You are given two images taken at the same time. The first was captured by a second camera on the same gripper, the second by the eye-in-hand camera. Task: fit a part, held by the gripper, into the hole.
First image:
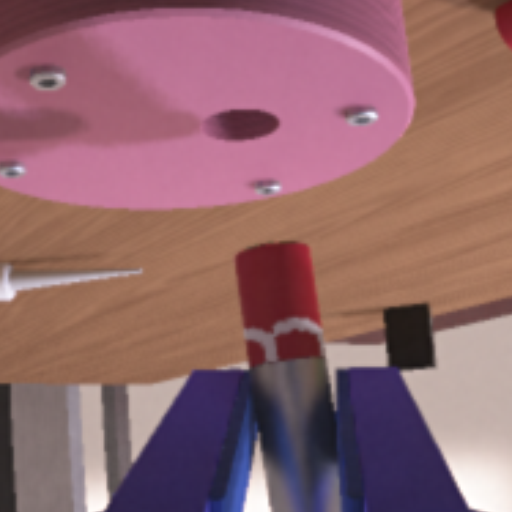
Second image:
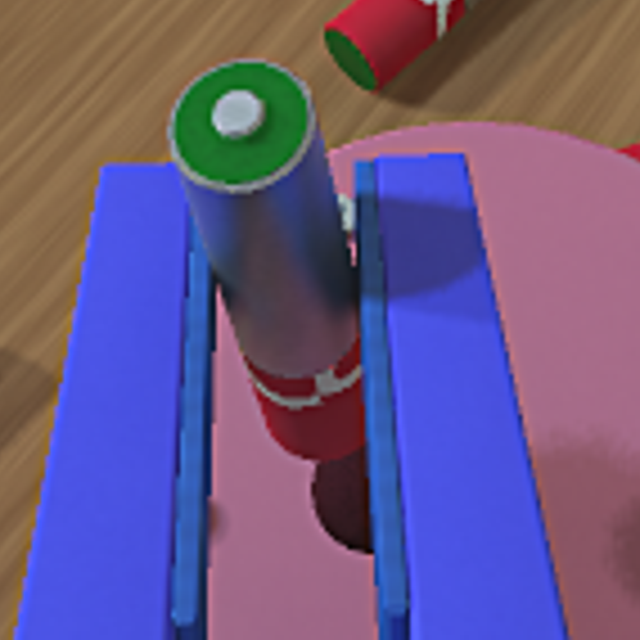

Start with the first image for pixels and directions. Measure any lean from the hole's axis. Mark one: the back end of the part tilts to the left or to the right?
right
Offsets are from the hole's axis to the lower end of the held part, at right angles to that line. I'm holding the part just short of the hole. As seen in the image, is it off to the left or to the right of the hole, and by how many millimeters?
To the right, 3.3 mm
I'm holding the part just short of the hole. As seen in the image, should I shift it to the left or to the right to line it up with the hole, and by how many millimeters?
To the left, 3.3 mm
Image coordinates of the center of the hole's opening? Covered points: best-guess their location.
(240, 125)
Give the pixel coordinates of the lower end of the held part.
(271, 250)
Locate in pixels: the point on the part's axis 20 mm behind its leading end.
(292, 396)
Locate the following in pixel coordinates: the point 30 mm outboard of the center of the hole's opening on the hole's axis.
(253, 333)
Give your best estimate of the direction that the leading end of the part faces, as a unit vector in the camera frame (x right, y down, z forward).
[-0.15, -0.98, 0.15]
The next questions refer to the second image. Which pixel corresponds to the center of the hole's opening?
(373, 488)
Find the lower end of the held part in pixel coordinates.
(324, 400)
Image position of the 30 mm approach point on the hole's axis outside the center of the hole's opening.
(355, 341)
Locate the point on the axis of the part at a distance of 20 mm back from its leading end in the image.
(290, 286)
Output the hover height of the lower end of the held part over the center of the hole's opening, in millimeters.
18.8
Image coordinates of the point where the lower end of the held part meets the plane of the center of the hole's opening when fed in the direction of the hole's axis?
(338, 488)
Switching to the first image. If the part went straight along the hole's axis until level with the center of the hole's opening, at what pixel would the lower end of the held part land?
(263, 124)
